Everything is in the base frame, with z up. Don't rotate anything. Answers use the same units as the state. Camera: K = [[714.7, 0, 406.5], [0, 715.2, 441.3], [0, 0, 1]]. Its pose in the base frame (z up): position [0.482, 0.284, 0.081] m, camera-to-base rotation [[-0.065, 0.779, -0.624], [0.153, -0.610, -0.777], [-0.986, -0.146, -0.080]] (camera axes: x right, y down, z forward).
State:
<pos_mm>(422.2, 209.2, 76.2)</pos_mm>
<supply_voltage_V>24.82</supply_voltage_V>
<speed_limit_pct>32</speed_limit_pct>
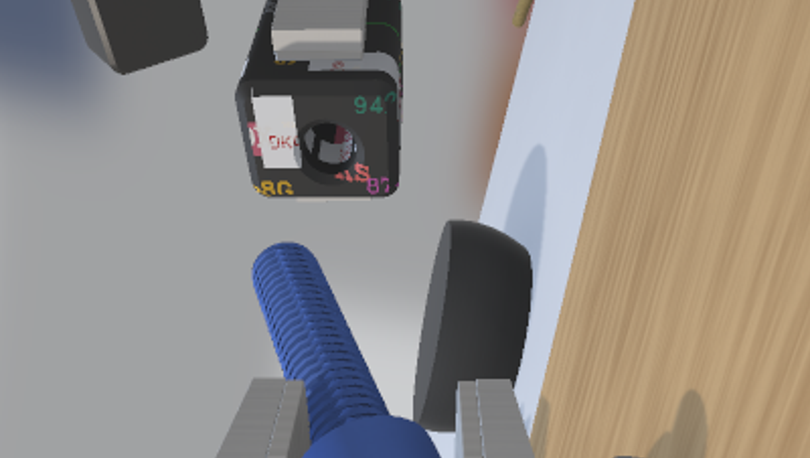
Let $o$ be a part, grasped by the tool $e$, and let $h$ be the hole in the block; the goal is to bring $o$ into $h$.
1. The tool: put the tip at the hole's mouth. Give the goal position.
(366.8, 199.7, 75.3)
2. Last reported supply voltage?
24.82 V
